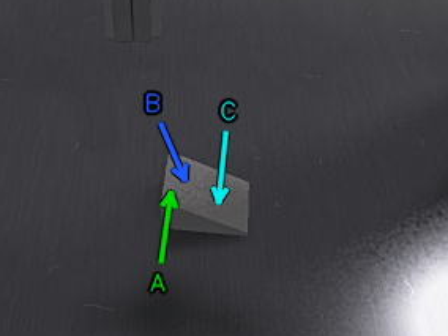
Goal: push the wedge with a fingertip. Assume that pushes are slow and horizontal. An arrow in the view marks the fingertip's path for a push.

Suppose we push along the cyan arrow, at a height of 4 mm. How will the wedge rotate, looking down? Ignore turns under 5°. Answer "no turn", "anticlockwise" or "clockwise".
clockwise
